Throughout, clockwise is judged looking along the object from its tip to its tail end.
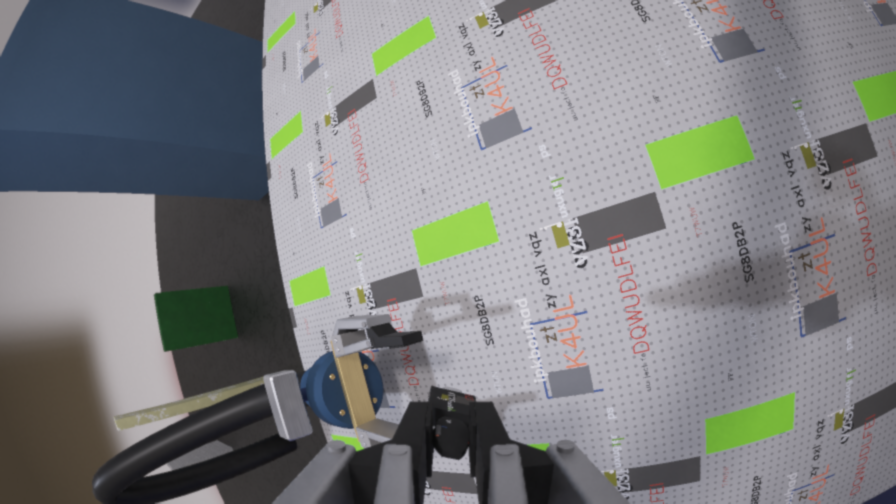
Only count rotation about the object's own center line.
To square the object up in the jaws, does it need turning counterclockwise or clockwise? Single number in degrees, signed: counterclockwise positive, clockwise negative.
-15
